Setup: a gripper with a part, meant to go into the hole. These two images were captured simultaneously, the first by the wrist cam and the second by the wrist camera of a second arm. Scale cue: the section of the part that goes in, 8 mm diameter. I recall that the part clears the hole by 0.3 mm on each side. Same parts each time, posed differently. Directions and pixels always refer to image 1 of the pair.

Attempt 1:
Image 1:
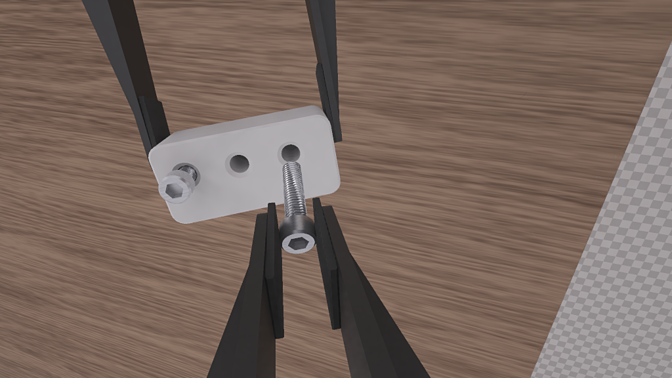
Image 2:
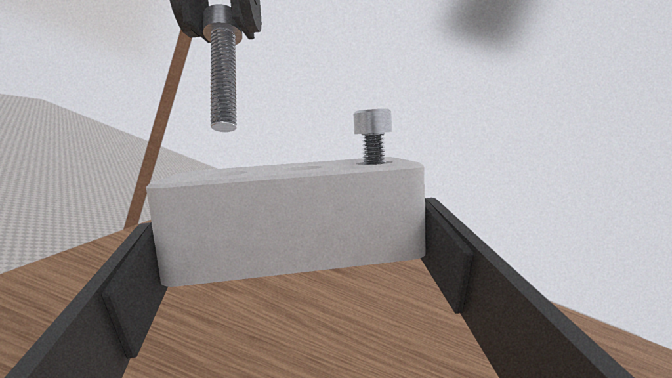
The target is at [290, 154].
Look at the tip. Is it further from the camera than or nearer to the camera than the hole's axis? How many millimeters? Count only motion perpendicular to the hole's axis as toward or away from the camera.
further, 1.5 mm

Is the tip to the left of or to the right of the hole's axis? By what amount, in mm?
right, 0.1 mm

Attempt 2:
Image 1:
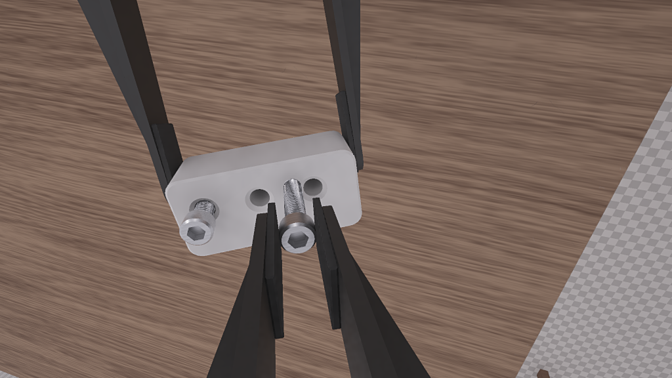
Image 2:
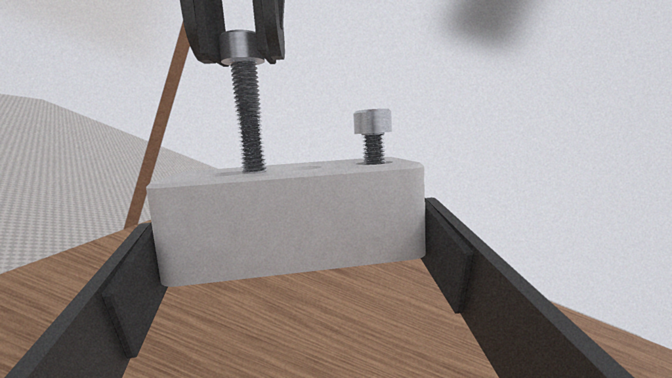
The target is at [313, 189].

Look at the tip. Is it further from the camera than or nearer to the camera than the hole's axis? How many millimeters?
nearer, 3.0 mm

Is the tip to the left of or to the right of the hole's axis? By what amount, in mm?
left, 8.8 mm

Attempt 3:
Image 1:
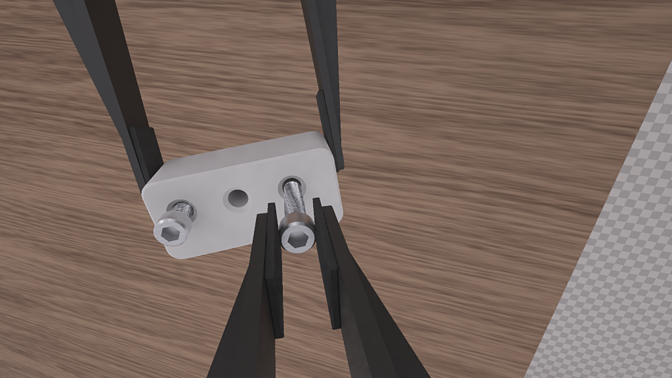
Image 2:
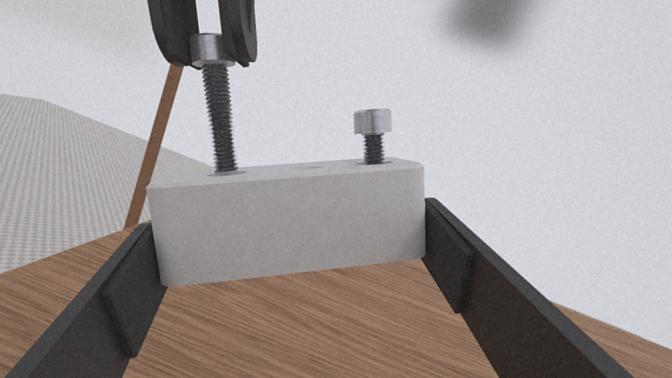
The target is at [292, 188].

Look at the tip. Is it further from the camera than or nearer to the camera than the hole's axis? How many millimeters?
0.0 mm

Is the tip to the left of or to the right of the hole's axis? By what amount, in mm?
right, 0.2 mm
